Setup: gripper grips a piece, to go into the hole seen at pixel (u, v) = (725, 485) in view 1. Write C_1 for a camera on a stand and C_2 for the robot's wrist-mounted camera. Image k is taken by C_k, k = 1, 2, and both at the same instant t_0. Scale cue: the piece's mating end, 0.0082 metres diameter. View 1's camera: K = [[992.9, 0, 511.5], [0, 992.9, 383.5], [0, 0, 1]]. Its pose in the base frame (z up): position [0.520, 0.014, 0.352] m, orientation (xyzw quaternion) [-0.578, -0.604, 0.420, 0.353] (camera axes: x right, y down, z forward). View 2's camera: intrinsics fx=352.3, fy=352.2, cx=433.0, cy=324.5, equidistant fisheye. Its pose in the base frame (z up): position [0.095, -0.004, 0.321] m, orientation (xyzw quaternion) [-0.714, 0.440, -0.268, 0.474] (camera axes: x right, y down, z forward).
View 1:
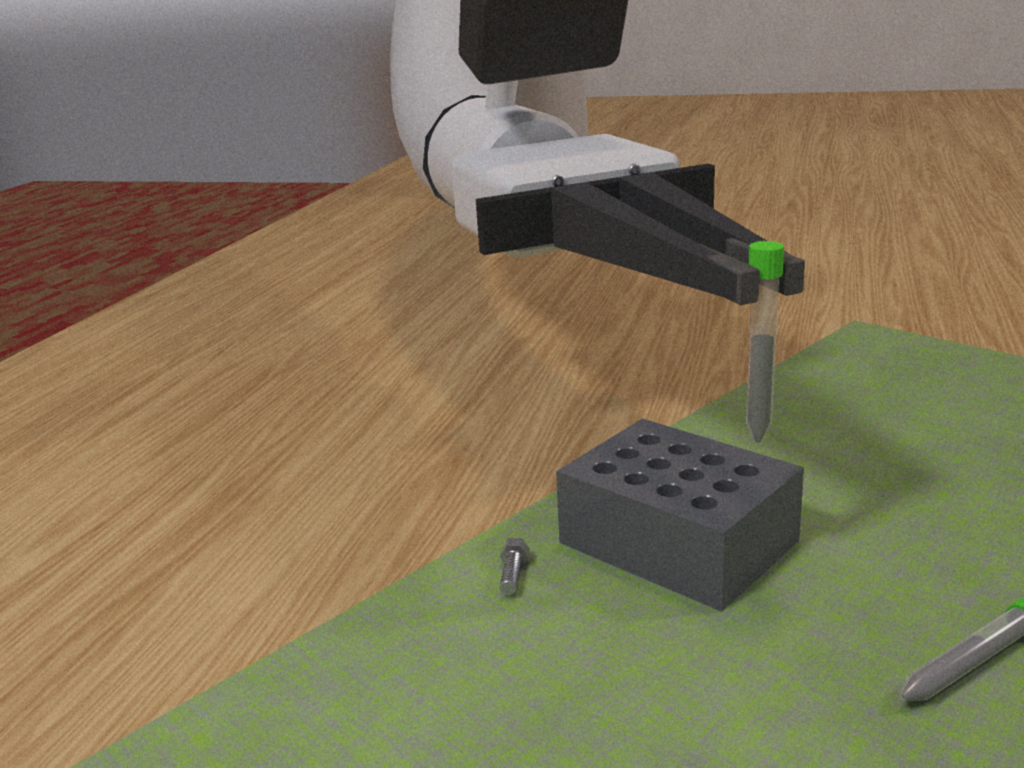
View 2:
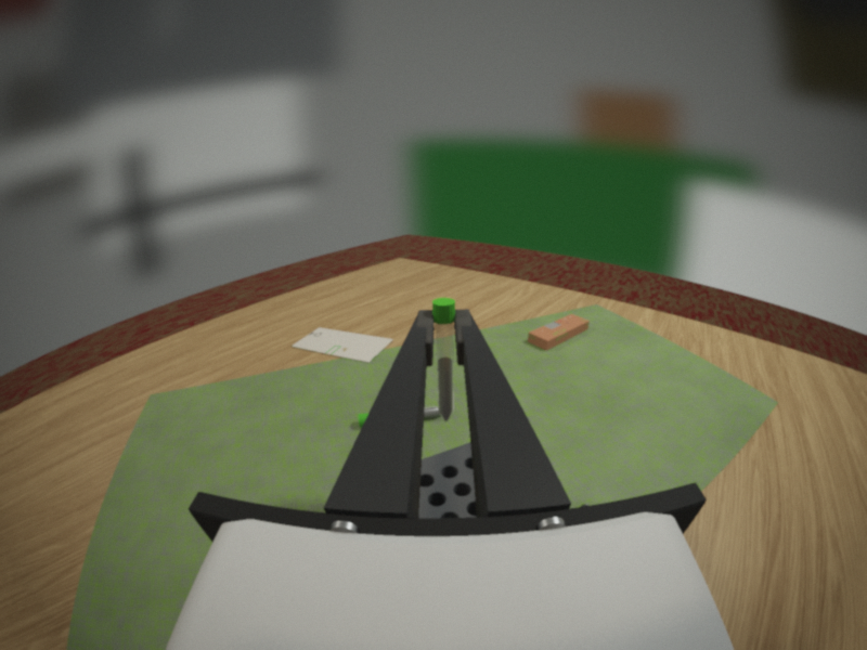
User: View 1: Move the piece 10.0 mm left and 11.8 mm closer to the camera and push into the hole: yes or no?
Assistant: No. That move goes the wrong way. Move the piece 10.0 mm left and 11.8 mm farther from the camera. Then push it straight in.
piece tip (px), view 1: [757, 443]
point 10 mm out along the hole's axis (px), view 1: [726, 460]
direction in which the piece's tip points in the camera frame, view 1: [0.06, 0.91, 0.40]
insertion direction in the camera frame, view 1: [0.06, 0.92, 0.40]
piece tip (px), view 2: [446, 421]
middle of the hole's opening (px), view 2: [449, 471]
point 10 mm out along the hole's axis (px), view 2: [449, 458]
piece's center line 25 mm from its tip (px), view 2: [445, 381]
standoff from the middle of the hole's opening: 23.1 mm
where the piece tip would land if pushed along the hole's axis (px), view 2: [446, 451]
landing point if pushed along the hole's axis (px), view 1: [755, 504]
